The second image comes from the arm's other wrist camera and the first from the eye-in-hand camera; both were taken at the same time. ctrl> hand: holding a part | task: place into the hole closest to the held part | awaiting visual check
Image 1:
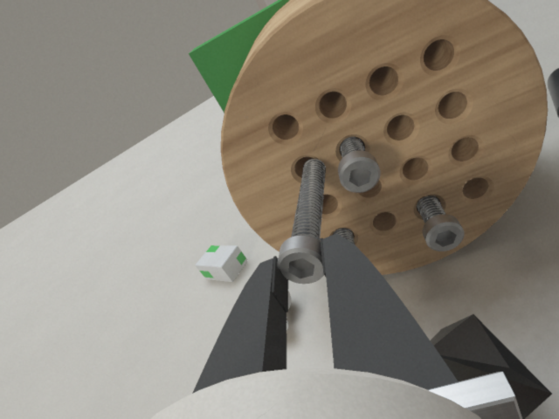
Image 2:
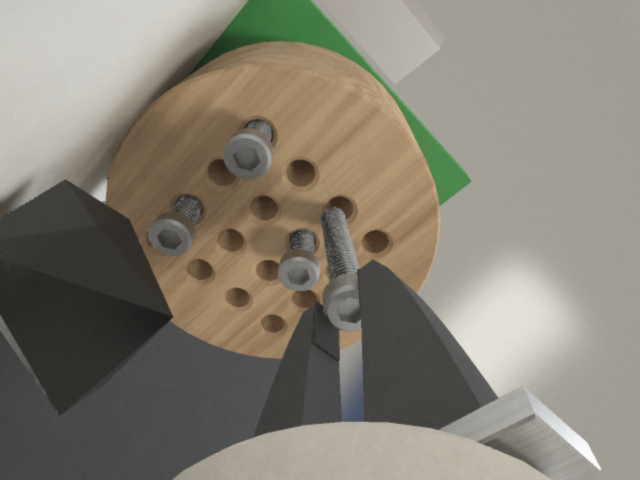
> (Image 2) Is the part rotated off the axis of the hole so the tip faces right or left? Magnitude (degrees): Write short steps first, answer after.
Tip at (332, 218)
50 mm back along its center line: (344, 271)
If it were straight, that would be at (332, 279)
The difference has a component of 11.4 px right
At about 2.64 px/mm, that's 11.4 / 2.64 = 4.3 mm
Its tail end leans asin(4.3 / 50) = 5° that way, so its tip points left
=> left, 5°
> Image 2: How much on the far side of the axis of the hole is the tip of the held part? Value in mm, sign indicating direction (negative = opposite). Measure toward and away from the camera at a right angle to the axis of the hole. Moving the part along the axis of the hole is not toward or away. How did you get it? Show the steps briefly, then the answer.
Image 2: tip at (332, 218), hole at (339, 210)
Image 1: tip at (314, 168), hole at (307, 169)
Let g be the gap along the axis, d the offset away from image 2's camera, and s the offset to the right in image 2
s ≈ -3.2 mm
In image 2 it looks 3.4 mm out along the axis: 0.45 g + 0.89 d + 0.01 s = 3.4
In image 1 it looks -0.6 mm out along the axis: 0.46 g - 0.82 d - 0.32 s = -0.6
Solving: g = 1.8 mm, d = 3.0 mm
=> 3.0
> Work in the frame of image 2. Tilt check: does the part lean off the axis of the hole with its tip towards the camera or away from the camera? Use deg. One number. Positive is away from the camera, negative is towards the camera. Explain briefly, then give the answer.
If it were straight, the part would be seen about 28° from end-on
It's seen about 24° from end-on
Its tail end leans 28 - 24 = 4° towards the camera, so its tip points away from the camera
=> 4
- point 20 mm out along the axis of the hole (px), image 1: (308, 188)
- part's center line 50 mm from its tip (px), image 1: (307, 226)
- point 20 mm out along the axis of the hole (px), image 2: (340, 231)
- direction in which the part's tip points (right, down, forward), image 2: [-0.06, -0.44, 0.89]
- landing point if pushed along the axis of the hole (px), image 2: (332, 216)
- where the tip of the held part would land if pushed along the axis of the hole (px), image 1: (314, 166)
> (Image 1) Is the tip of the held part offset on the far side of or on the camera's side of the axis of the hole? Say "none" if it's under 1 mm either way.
camera's side
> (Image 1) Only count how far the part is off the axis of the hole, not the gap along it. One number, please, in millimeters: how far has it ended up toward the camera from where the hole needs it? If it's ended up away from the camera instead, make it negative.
+1.5 mm
